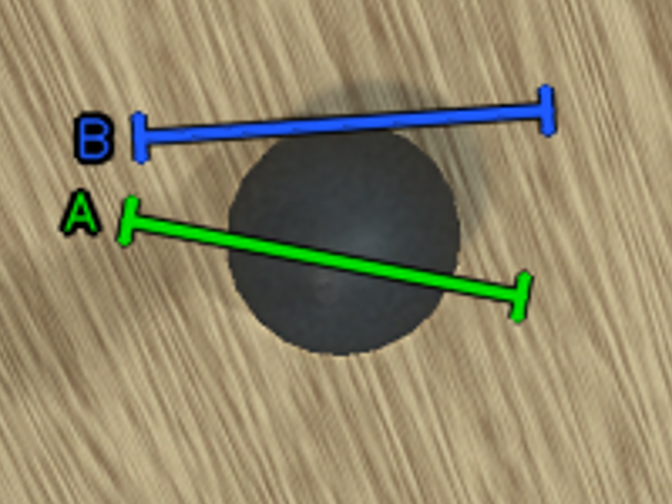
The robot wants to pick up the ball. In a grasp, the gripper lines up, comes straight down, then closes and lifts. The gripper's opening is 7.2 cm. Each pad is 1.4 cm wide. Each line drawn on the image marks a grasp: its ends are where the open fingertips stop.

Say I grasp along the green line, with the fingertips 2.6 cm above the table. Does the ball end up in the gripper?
Yes
